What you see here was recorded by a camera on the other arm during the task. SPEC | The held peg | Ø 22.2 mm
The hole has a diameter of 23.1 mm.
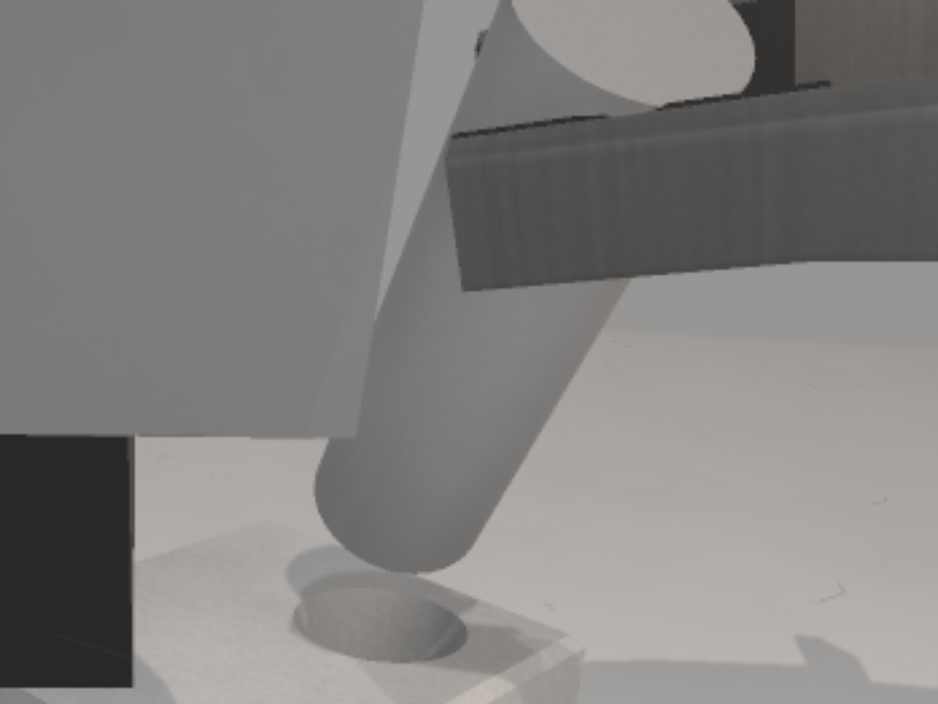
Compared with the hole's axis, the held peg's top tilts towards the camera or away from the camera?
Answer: towards

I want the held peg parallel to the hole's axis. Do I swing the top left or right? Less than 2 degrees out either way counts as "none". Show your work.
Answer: Tip at (398, 500)
50 mm back along its center line: (543, 203)
If it were straight, that would be at (450, 81)
The difference has a component of 98.7 px right
At about 9.57 px/mm, that's 98.7 / 9.57 = 10.3 mm
Its top leans asin(10.3 / 50) = 12° that way, so its tip points left
Final answer: left

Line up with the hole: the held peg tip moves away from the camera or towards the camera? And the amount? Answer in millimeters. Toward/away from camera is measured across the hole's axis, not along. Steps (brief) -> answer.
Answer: Tip at (398, 500), hole at (380, 623)
Gap along the axis ≈ 16.7 mm
Pushed straight in, it lands at (383, 618)
Its miss has a component of 5.3 px away from the camera
Scale that way ≈ 3.09 px/mm
Offset = 5.3 / 3.09 = 1.7 mm
Final answer: towards, 1.7 mm

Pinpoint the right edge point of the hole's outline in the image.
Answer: (467, 634)

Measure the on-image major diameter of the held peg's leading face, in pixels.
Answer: 174 px

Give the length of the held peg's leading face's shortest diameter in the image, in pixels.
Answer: 134 px

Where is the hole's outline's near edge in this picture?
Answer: (375, 661)

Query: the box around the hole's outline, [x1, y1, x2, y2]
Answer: [293, 588, 467, 663]

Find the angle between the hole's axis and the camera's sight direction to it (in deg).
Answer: 66 degrees

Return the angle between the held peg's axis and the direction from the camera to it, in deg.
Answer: 40 degrees

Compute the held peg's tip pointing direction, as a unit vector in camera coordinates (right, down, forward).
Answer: [-0.22, 0.51, 0.83]
